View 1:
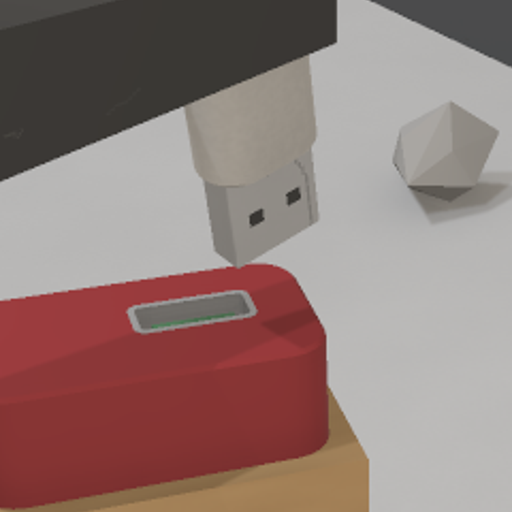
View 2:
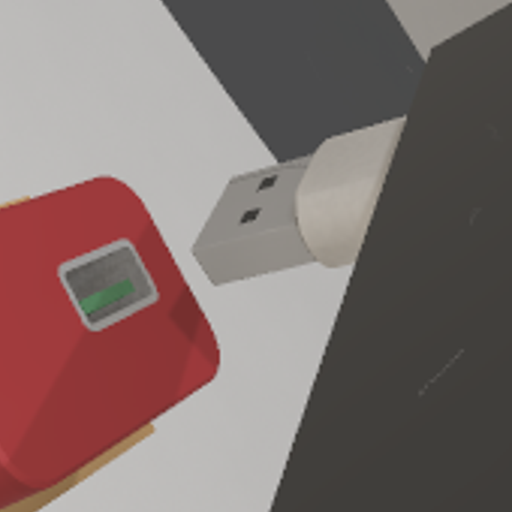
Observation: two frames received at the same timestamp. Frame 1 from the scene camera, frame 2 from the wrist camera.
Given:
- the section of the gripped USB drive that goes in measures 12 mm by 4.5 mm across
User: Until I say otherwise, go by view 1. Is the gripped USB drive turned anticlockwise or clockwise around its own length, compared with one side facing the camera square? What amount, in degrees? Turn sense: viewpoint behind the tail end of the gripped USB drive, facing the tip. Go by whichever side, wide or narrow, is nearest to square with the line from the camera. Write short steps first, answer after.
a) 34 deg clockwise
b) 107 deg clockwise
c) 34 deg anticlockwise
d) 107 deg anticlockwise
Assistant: Across its tip, its midline runs from [226, 261] to [308, 212]
Square to the camera, that would run from [214, 243] to [320, 230]
So it's rolled about 34° anticlockwise
Answer: c

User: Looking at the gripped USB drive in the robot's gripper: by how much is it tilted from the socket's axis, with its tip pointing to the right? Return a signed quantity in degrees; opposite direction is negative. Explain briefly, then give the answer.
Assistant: Tip at [267, 236]
20 mm back along its center line: [248, 93]
If it were straight, that would be at [259, 72]
The difference has a component of 13.1 px to the left
At about 9.38 px/mm, that's 13.1 / 9.38 = 1.4 mm
Its tail end leans asin(1.4 / 20) = 4° that way, so its tip points to the right
Answer: 4

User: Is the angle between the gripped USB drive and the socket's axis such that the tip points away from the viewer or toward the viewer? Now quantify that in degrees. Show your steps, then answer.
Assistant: If it were straight, the gripped USB drive would be seen about 63° from end-on
It's seen about 50° from end-on
Its tail end leans 63 - 50 = 13° toward the viewer, so its tip points away from the viewer
Answer: 13 deg away

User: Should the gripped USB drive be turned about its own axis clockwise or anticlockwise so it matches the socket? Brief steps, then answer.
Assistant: Across its tip, its midline runs from [226, 261] to [308, 212]
Matched to the socket, that would run from [216, 249] to [318, 224]
So it's rolled about 24° anticlockwise
Answer: clockwise

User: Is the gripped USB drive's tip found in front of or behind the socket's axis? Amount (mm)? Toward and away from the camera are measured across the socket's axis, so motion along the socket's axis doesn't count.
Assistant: 1.5 mm behind

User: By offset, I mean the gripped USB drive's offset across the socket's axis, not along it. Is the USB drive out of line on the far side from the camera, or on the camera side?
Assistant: On the far side from the camera, 1.5 mm.

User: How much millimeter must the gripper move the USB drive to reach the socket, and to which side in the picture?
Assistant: 9.0 mm to the left

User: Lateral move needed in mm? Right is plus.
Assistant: -9.0 mm
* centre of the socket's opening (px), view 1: [192, 311]
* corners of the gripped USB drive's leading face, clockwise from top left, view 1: [213, 252], [295, 204], [320, 221], [238, 270]
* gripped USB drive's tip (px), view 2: [221, 230]
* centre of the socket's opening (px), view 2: [109, 283]
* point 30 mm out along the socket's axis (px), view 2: [373, 141]
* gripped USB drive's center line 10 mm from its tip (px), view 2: [308, 208]
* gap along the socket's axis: 8.4 mm
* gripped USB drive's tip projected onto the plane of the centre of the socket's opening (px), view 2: [155, 265]
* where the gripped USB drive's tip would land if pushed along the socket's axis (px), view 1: [270, 300]
